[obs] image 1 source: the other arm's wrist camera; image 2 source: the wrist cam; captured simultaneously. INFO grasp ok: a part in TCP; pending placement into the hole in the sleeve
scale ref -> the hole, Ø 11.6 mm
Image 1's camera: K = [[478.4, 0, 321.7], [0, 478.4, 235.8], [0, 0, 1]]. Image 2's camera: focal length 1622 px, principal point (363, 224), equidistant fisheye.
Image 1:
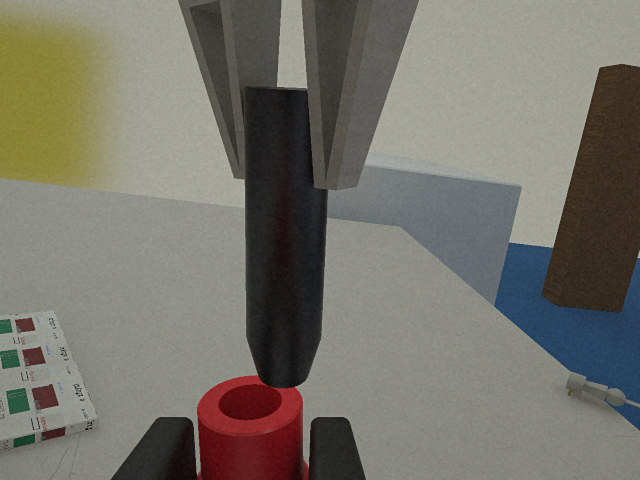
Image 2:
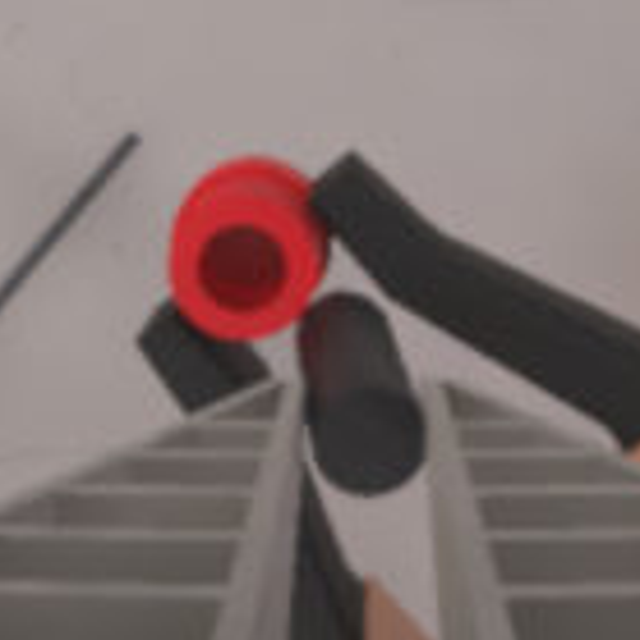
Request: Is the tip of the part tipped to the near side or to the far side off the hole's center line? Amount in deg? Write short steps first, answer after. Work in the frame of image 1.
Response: Tip at (283, 372)
30 mm back along its center line: (286, 183)
If it were straight, that would be at (280, 179)
The difference has a component of 2.6 px to the near side
At about 0.96 px/mm, that's 2.6 / 0.96 = 2.7 mm
Its tail end leans asin(2.7 / 30) = 5° that way, so its tip points to the far side
So: Far side, 5°
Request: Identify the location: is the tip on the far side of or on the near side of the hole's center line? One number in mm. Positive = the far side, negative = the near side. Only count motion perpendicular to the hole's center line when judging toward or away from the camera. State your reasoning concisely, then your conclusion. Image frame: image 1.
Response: Image 1: tip at (283, 372), hole at (250, 401)
Image 2: tip at (339, 321), hole at (242, 268)
Let g be the gap along the axis, d the offset away from image 1's camera, and s the offset to the right in image 1
s ≈ 5.6 mm
In image 1 it looks 3.7 mm out along the axis: 0.85 g + 0.53 d - 0.02 s = 3.7
In image 2 it looks 13.1 mm across the axis (right is positive): -0.92 d + 0.39 s = 13.1
Solving: g = 11.9 mm, d = -11.9 mm
So: -11.9
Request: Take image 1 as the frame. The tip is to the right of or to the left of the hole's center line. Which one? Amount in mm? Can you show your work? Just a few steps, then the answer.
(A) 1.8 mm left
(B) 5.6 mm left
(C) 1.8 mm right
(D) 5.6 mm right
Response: Tip at (283, 372), hole at (250, 401)
Gap along the axis ≈ 12.0 mm
Pushed straight in, it lands at (284, 440)
Its miss has a component of 32.7 px right
Scale that way ≈ 5.85 px/mm
Offset = 32.7 / 5.85 = 5.6 mm
So: D
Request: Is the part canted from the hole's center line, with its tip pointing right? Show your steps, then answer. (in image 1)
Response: Tip at (283, 372)
30 mm back along its center line: (286, 183)
If it were straight, that would be at (280, 179)
The difference has a component of 5.8 px right
At about 7.25 px/mm, that's 5.8 / 7.25 = 0.8 mm
Its tail end leans asin(0.8 / 30) = 2° that way, so its tip points left
So: No
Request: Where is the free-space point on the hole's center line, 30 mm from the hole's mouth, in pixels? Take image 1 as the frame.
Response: (245, 242)
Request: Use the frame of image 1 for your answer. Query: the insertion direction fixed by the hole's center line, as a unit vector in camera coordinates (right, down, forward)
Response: [0.00, 0.97, 0.23]
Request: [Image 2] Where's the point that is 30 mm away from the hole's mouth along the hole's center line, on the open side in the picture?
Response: (221, 324)
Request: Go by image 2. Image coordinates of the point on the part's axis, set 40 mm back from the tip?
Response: (367, 434)
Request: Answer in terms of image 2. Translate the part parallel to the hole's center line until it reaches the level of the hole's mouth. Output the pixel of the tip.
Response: (340, 299)
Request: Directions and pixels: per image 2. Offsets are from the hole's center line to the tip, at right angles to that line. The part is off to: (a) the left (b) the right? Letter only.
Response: b
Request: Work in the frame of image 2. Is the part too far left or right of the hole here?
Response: right
